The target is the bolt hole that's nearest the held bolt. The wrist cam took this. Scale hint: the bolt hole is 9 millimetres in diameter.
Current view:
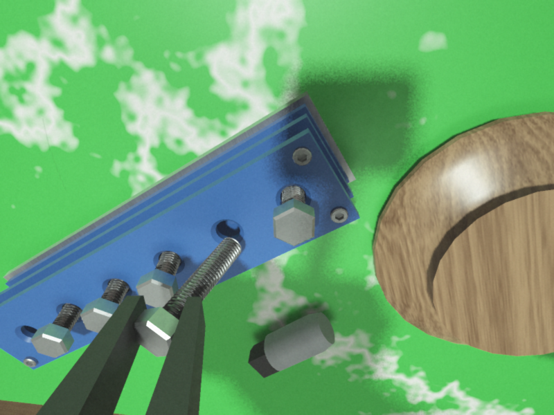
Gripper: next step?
Swing the held bolt's rear end 21 degrees right and 6 degrees closer to the camera, pivoting on its tip. Move the held bolt 2.8 mm left and 1.9 mm closer to the camera. Then guide it straight in.
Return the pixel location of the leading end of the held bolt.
[232, 245]
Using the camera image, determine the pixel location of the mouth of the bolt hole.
[227, 233]
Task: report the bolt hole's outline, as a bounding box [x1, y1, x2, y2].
[215, 222, 239, 242]
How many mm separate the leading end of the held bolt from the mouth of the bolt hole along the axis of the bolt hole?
4.3 mm
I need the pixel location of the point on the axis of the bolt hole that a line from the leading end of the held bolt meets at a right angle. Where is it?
[225, 240]
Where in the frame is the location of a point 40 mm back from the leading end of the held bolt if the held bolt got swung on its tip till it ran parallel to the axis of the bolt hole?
[213, 339]
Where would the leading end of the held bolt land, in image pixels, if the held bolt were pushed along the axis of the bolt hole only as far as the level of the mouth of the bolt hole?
[233, 238]
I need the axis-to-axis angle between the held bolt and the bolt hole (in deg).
21 degrees
